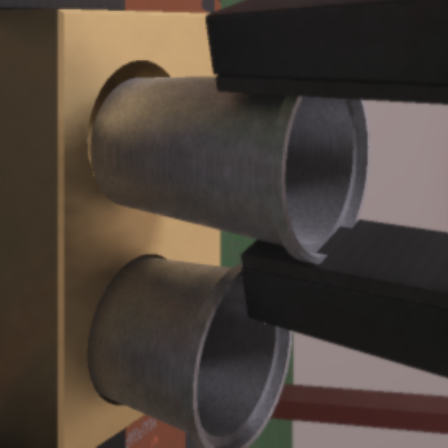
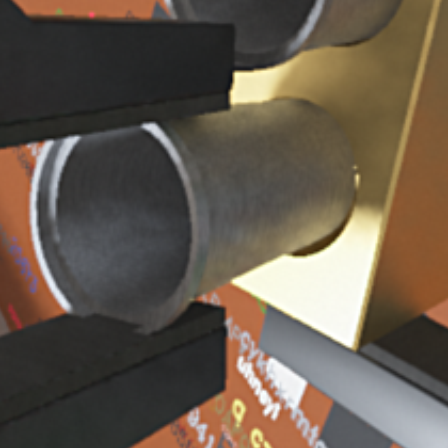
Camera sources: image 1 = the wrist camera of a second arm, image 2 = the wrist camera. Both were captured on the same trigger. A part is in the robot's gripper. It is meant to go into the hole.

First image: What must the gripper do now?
Shift the part 2 mm toward the top of the picture. Then push it straight in.
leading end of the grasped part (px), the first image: (136, 141)
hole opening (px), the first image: (139, 131)
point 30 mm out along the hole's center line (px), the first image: (284, 145)
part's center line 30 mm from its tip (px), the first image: (281, 157)
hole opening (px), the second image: (290, 176)
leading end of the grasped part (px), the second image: (297, 169)
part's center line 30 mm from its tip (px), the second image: (159, 206)
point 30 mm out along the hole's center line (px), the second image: (152, 214)
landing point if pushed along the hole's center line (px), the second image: (297, 169)
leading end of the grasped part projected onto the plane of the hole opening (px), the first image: (135, 141)
